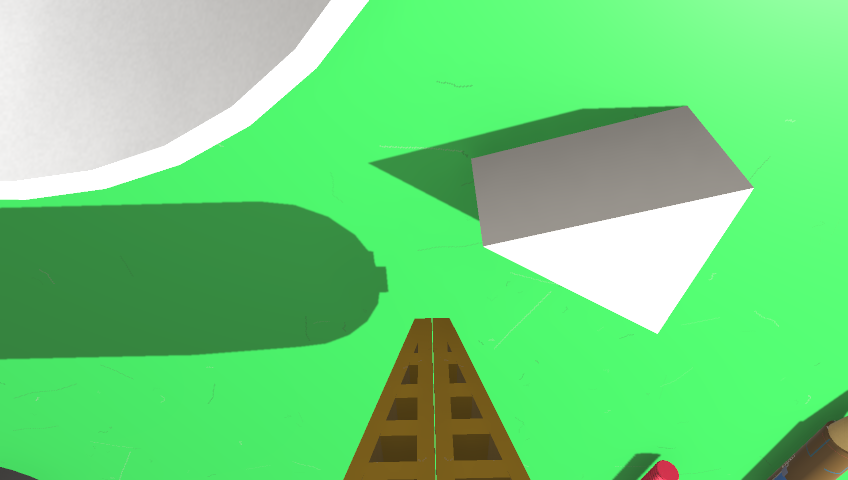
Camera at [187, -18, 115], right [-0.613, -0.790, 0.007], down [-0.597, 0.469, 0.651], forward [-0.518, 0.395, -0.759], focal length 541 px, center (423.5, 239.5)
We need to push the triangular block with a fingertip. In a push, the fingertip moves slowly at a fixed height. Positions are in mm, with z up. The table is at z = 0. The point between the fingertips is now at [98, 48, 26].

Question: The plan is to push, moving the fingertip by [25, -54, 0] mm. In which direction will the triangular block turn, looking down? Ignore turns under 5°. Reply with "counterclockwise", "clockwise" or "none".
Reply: clockwise

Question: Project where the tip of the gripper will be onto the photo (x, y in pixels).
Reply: [577, 163]

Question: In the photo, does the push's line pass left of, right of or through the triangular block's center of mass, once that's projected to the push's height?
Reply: Left of it
